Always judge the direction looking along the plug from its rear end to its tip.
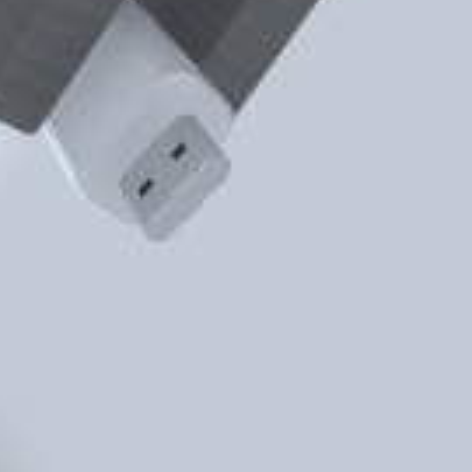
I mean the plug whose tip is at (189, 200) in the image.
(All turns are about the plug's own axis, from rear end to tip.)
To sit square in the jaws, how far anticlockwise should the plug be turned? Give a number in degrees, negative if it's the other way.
-9
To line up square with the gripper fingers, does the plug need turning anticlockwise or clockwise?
Clockwise
